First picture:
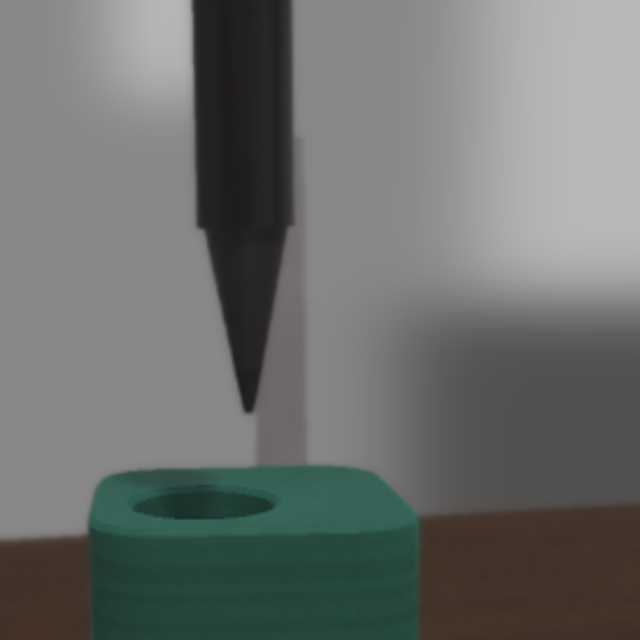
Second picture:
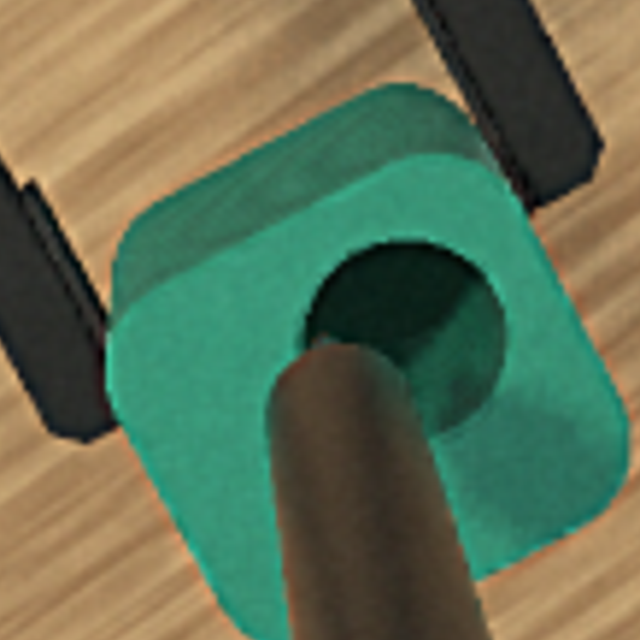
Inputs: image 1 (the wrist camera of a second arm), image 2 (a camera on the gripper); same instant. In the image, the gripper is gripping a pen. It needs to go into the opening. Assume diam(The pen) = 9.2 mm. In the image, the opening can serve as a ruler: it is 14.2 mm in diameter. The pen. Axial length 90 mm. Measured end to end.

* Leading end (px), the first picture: [248, 413]
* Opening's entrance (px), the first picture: [203, 501]
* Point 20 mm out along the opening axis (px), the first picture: [199, 302]
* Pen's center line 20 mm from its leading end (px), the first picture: [245, 200]
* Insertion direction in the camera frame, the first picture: [0.03, 0.99, 0.12]
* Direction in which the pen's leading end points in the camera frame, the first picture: [0.03, 0.99, 0.12]
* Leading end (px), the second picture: [324, 341]
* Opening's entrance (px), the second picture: [406, 342]
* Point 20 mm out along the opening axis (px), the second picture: [433, 428]
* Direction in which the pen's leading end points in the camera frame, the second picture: [-0.02, -0.15, 0.99]
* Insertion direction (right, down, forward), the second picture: [-0.01, -0.15, 0.99]
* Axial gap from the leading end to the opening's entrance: 10 mm
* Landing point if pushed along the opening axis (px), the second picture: [316, 304]
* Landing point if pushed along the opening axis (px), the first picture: [250, 512]
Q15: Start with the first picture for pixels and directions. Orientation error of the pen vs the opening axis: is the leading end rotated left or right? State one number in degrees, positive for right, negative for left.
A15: 0
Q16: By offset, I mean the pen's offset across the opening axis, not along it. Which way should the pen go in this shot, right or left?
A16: It should go left.
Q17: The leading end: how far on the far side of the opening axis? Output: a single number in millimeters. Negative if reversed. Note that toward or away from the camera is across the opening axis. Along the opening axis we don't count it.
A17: -5
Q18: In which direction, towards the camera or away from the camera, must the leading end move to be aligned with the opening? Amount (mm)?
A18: 5 mm away
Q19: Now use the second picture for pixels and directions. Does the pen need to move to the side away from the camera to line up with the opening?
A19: Yes
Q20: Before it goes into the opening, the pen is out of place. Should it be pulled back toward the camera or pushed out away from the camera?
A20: Pushed out
